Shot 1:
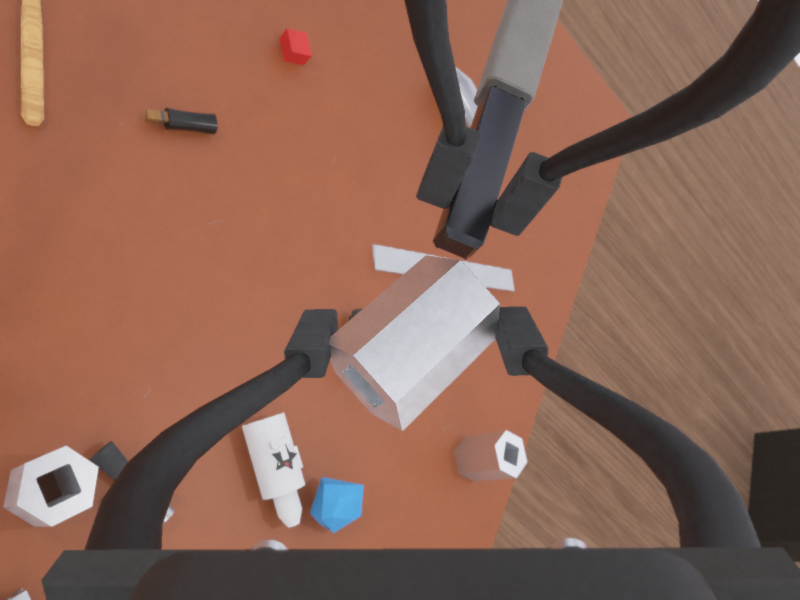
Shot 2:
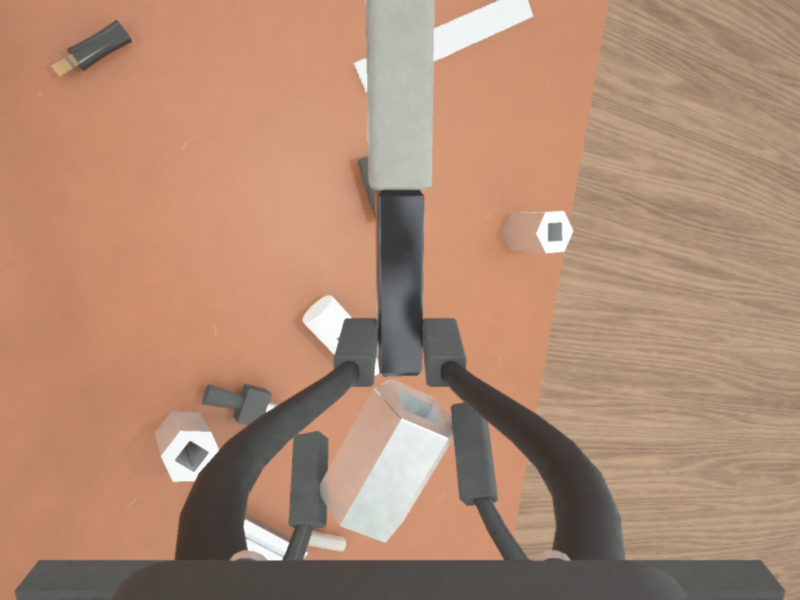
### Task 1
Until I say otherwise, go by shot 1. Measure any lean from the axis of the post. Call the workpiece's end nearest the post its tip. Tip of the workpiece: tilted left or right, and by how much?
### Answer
Right by 27°
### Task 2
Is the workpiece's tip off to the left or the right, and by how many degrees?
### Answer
The right, 27°
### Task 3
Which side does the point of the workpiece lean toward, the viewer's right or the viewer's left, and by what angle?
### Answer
The viewer's right, 27°
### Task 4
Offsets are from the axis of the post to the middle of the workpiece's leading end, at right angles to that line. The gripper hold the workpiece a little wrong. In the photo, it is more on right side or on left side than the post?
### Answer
Right side
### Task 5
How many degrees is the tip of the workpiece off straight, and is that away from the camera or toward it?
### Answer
7°, away from the camera
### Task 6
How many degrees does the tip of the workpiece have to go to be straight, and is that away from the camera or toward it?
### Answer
7°, toward the camera
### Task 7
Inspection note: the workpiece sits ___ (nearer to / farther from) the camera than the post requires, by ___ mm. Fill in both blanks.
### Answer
Farther from, 2 mm
